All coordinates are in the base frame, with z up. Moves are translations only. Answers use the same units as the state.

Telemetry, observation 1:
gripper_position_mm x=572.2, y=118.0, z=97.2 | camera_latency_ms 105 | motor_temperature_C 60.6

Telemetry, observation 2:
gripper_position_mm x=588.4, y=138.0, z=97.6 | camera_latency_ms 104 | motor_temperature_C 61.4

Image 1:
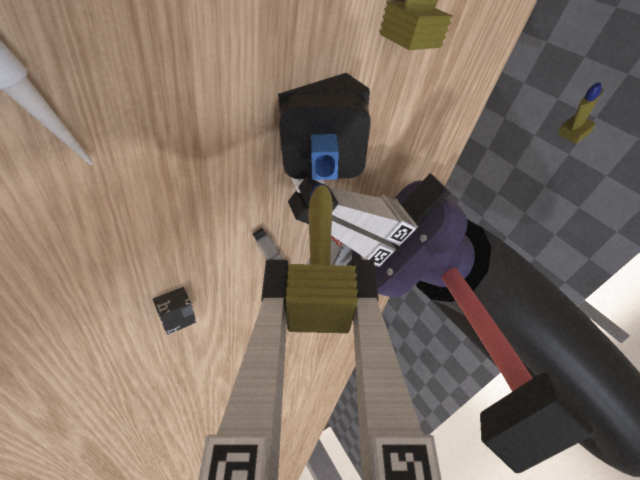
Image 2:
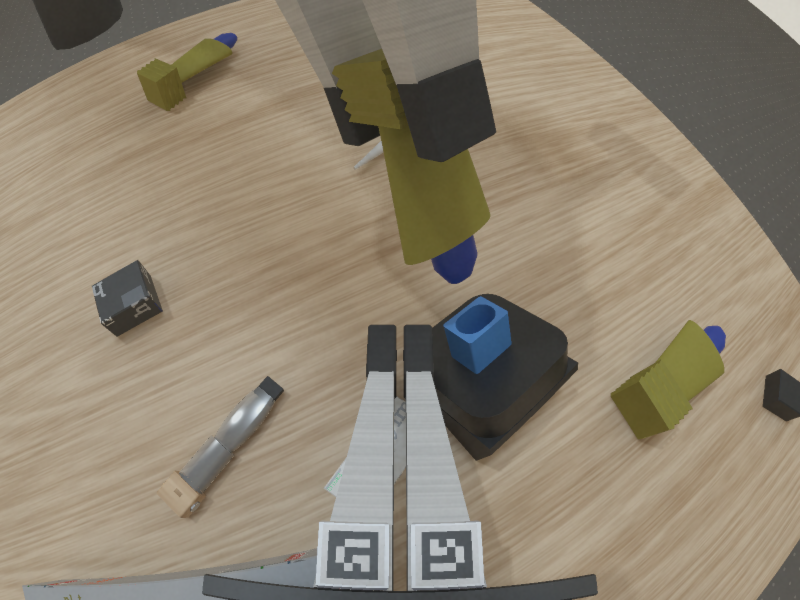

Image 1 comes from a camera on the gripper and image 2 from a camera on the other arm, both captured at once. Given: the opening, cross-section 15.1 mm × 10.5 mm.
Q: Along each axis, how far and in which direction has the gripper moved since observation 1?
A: x=16.2, y=20.0, z=0.4
